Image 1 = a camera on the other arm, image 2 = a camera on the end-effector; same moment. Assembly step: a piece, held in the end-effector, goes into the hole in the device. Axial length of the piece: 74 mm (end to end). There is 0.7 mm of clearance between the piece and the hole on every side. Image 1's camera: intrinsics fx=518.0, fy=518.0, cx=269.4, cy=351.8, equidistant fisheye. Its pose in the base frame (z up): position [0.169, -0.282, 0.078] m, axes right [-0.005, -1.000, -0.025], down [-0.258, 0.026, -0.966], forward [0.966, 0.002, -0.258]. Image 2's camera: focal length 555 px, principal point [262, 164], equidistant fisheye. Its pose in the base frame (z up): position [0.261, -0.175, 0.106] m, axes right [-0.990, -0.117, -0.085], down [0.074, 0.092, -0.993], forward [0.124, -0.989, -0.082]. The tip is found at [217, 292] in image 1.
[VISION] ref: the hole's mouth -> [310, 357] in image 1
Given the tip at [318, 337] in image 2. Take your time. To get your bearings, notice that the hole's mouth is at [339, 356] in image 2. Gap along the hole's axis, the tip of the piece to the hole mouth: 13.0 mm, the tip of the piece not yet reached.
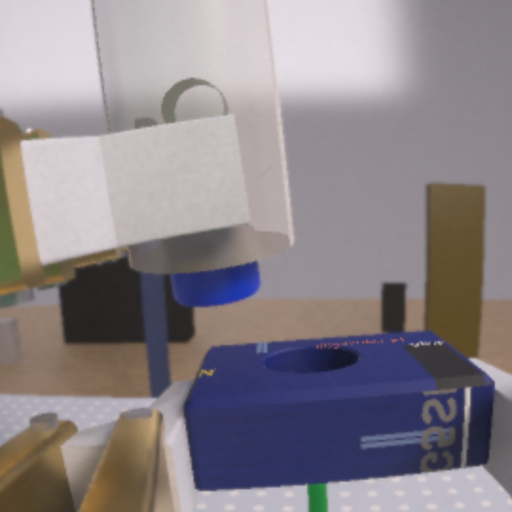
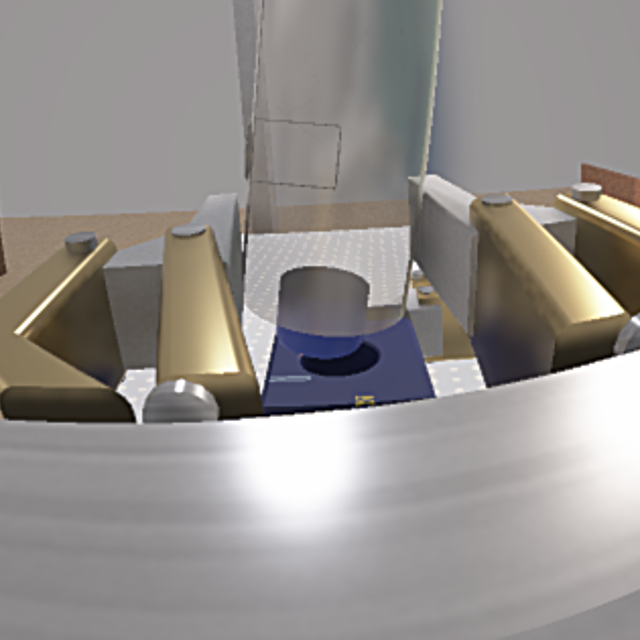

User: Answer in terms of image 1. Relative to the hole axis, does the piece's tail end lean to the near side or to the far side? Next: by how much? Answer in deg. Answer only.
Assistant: 9° to the near side
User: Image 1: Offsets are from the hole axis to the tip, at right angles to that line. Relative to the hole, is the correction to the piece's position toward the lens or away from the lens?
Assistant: Toward the lens
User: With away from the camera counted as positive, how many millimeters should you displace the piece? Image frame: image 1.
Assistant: -4.0 mm
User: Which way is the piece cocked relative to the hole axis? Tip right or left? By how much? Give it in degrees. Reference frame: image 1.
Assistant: 2° right
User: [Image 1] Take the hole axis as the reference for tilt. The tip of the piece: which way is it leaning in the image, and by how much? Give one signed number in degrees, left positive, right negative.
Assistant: -2°
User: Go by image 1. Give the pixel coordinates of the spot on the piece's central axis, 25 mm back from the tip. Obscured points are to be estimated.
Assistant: [198, 159]
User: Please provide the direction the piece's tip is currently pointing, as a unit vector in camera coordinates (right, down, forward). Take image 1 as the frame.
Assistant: [0.11, 0.90, 0.41]
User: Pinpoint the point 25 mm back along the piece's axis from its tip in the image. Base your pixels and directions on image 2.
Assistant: [333, 210]
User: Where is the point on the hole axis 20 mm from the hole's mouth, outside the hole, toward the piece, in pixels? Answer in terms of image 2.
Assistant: [334, 273]
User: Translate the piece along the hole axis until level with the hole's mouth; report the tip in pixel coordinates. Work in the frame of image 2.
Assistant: [322, 395]
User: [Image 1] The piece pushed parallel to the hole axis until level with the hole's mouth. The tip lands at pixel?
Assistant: [224, 359]
